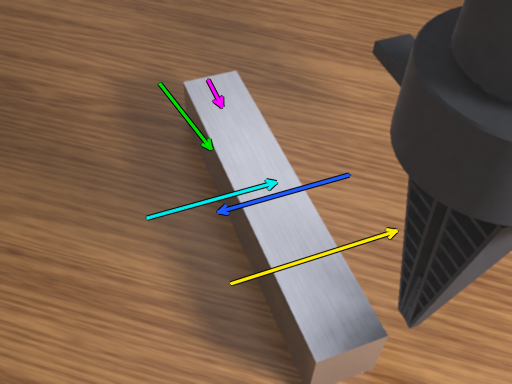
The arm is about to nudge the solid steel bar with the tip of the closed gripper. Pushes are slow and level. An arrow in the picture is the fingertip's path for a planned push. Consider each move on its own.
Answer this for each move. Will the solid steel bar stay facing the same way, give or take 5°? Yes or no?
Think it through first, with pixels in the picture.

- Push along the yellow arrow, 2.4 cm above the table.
Center of mass: [266, 207]
Path: [231, 283] to [396, 231]
Looking along the push, its line passes 4.0 cm right of the center of mass.
Pushing on the right turns it counterclockwise.
Answer: No

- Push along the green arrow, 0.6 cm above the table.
Center of mass: [266, 207]
Path: [160, 84] to [210, 148]
The line of the push goes through the center of mass.
That leaves almost no lever to turn it.
Answer: Yes
